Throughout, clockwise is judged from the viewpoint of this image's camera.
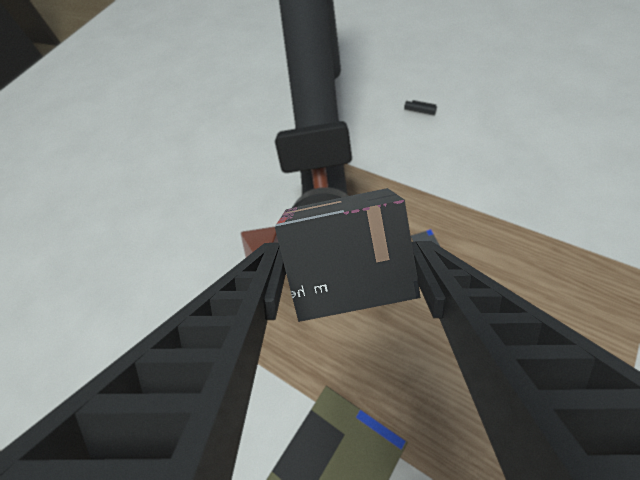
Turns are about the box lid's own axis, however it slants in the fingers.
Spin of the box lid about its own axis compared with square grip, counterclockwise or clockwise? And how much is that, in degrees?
Counterclockwise, 11 degrees
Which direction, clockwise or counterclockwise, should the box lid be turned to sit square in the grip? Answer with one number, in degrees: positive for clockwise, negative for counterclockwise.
+11
